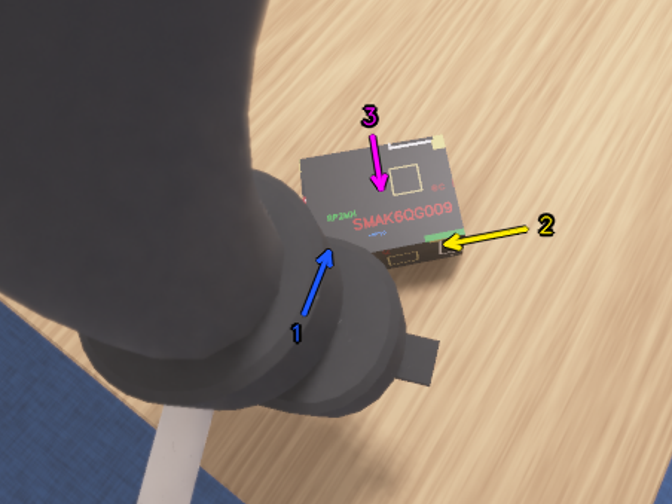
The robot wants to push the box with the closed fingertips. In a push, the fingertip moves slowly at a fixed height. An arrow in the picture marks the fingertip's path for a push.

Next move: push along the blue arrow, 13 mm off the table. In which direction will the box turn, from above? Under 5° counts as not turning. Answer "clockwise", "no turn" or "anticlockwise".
clockwise
